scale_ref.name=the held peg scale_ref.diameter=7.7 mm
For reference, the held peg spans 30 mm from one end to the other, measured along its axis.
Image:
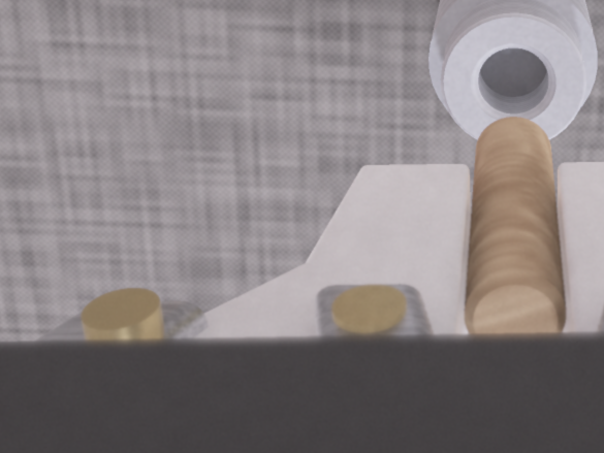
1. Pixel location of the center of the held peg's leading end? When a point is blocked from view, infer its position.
[513, 148]

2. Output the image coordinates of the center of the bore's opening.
[513, 83]

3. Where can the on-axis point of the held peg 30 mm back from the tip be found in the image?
[515, 317]

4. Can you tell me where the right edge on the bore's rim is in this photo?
[549, 83]

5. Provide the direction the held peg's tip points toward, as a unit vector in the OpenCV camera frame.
[-0.02, -0.37, 0.93]

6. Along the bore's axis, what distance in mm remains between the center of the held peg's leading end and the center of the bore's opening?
22.4 mm

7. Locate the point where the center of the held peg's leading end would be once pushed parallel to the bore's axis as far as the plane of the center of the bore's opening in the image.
[512, 71]

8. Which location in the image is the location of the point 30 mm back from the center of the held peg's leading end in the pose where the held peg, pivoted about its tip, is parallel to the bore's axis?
[515, 317]

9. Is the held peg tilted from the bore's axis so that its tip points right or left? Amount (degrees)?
0 degrees

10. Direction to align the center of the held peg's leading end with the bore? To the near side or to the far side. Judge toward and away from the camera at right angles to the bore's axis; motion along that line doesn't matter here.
Far side

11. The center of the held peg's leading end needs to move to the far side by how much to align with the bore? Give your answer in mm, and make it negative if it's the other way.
1.6

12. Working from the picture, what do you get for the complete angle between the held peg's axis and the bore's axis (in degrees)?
0 degrees
